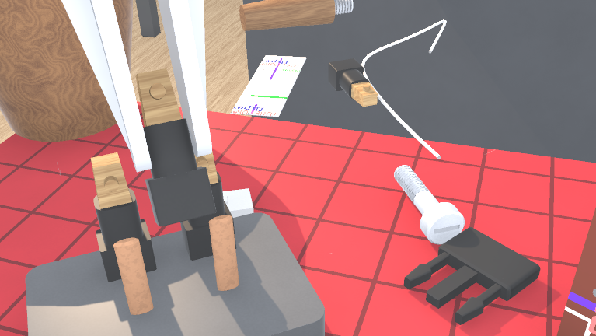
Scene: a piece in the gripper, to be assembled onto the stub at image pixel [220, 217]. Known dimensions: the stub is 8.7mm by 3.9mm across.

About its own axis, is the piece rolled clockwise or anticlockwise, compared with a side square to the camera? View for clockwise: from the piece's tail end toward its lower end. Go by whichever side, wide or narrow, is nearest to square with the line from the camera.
anticlockwise

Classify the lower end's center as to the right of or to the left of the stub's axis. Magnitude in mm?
left, 11.9 mm

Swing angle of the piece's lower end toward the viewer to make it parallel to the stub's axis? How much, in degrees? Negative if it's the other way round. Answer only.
-29

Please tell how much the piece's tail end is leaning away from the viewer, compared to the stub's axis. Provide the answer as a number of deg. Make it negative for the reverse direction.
29

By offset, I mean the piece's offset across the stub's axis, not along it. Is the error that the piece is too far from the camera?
No

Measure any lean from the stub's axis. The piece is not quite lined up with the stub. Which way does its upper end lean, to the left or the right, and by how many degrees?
To the left, 5°

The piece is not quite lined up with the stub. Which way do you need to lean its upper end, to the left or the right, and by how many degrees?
To the right, 5°
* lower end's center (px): [185, 218]
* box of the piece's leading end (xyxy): [155, 209, 217, 227]
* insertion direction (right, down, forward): [0.03, 0.81, 0.58]
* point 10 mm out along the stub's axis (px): [217, 194]
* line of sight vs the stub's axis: 54°
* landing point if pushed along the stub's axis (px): [187, 229]
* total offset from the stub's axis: 12.7 mm
